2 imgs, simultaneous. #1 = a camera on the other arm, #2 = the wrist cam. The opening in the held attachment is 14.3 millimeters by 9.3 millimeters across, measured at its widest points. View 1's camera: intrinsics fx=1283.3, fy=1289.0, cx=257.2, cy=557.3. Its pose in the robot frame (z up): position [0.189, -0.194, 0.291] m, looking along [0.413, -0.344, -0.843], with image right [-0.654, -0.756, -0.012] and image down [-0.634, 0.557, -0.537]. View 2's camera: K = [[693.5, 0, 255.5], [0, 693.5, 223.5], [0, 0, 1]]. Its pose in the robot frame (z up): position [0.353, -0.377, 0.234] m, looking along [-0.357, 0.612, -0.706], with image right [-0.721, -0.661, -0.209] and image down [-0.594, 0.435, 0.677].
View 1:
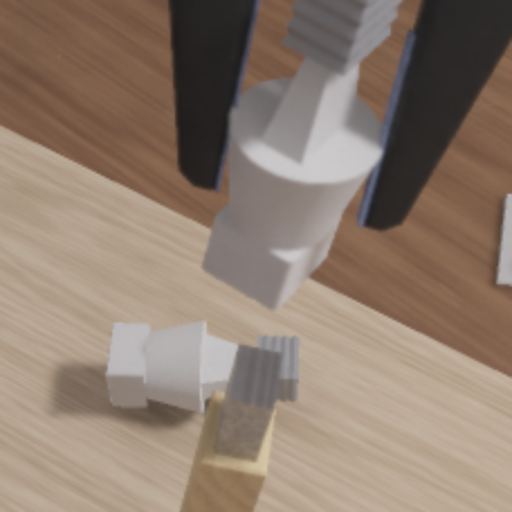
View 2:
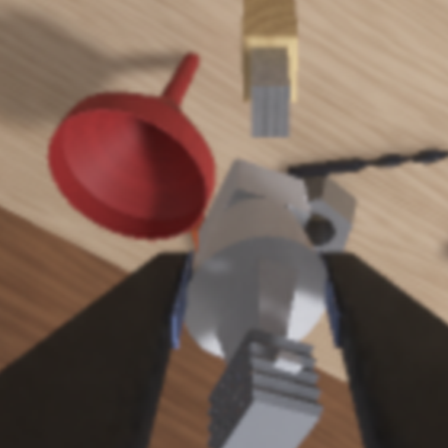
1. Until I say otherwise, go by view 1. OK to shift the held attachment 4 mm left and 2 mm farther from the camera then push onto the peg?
No. That move goes the wrong way. Swing the held attachment's back end 7° closer to the camera, pivoting on its leading end. Turn it 24° counterclockwise, as seen from its back end. Move the held attachment 4 mm right and 2 mm farther from the camera. Then guide it straight on.
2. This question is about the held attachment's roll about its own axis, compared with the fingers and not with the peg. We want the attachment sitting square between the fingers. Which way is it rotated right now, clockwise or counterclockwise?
Right now it's rotated clockwise, by 24°.
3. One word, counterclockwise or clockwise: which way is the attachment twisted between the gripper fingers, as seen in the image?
clockwise
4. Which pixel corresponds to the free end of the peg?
x=256, y=375
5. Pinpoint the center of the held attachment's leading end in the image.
x=264, y=262
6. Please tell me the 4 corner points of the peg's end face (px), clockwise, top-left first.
x=238, y=343, x=282, y=353, x=274, y=409, x=229, y=399
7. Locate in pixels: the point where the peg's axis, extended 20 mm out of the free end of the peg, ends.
x=278, y=303
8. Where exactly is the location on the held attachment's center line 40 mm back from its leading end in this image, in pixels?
x=334, y=46
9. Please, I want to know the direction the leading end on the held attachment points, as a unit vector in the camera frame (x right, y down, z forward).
[-0.25, 0.59, 0.77]
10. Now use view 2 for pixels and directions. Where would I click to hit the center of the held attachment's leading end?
x=250, y=208
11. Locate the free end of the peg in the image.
x=270, y=113
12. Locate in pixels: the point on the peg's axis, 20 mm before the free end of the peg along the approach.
x=272, y=169
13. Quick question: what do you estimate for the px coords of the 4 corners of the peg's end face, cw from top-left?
x=251, y=87, x=290, y=87, x=288, y=137, x=251, y=137
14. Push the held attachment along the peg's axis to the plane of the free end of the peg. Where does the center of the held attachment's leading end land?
x=250, y=117
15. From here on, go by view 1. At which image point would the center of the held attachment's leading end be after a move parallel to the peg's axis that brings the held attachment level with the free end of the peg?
x=232, y=376
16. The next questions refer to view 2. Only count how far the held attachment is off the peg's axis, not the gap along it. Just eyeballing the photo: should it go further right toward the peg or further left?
It should go further right.
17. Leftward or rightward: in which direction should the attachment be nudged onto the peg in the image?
Rightward
